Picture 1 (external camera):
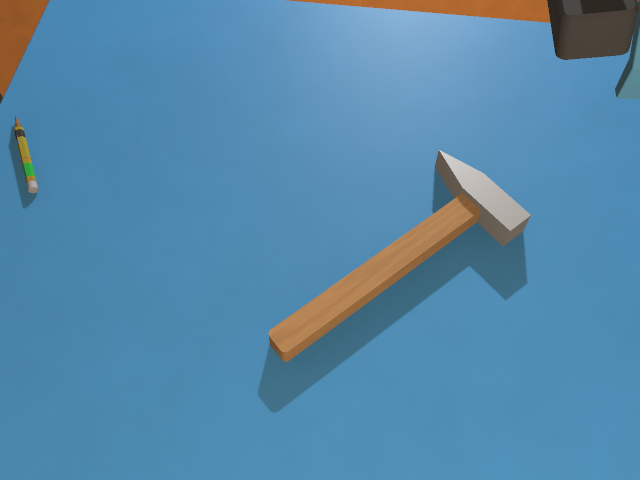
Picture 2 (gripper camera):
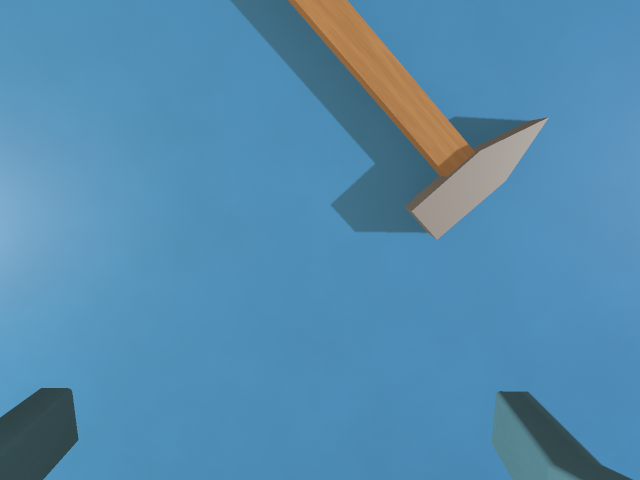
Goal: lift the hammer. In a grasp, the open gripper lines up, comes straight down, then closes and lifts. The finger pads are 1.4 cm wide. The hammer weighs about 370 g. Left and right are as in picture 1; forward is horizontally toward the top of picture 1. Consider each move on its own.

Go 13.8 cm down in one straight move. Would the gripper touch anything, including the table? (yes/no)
no

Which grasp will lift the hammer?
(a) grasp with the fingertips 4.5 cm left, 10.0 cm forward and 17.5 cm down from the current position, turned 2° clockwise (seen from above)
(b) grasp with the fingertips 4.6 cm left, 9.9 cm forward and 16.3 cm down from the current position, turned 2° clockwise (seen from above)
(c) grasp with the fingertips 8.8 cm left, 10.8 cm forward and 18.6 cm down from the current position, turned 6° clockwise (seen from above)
(a)

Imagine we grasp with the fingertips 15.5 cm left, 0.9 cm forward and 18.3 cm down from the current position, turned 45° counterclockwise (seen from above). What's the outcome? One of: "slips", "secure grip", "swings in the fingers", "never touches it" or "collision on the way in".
swings in the fingers

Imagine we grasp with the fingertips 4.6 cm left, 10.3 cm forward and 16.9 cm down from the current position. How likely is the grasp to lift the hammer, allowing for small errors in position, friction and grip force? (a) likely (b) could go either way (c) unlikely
a
